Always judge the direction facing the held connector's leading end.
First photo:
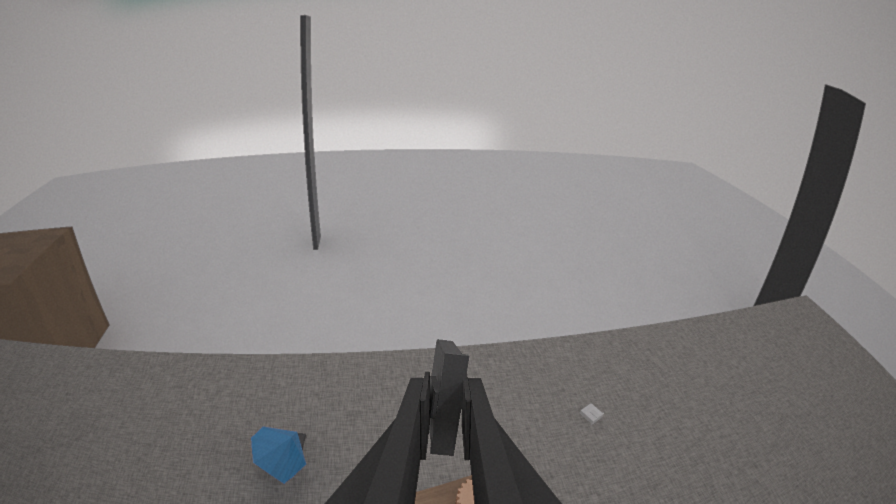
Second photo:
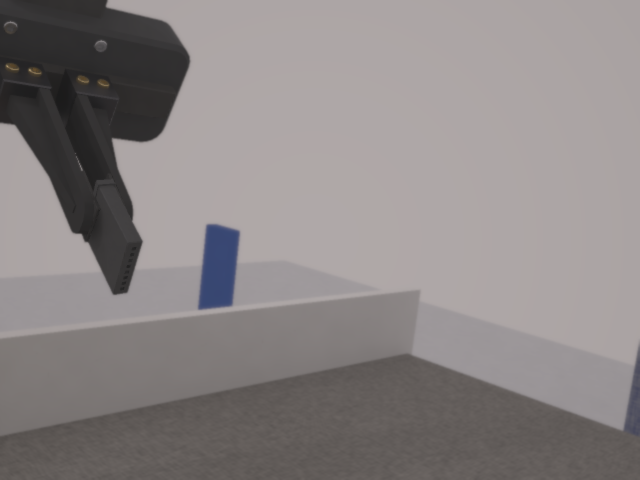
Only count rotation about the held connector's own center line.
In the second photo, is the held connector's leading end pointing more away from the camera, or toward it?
toward
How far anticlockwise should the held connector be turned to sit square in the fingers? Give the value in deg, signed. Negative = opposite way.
-8
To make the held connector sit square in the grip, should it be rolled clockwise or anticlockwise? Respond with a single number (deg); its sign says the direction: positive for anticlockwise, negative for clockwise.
-8
